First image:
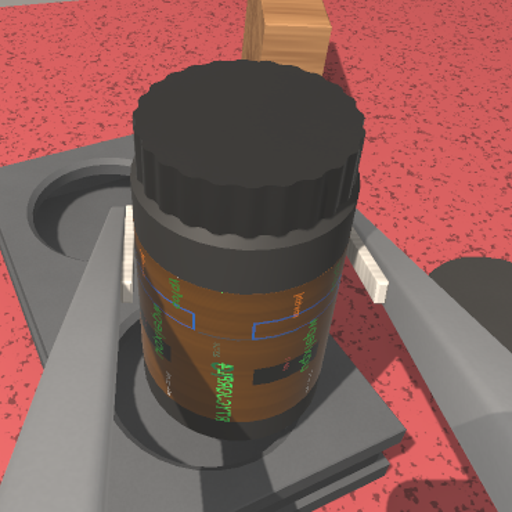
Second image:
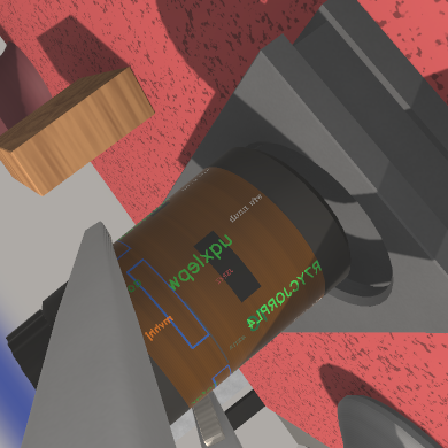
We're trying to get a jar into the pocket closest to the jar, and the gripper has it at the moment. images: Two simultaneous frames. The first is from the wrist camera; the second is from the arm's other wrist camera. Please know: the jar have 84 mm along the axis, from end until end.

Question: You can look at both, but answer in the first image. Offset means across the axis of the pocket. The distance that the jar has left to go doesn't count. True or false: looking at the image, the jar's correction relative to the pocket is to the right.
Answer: False

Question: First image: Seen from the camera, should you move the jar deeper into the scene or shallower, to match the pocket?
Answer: Shallower

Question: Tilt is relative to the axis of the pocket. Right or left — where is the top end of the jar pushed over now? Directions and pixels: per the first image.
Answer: It is pushed over to the left.

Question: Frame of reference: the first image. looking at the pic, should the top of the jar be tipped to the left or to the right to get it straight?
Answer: right
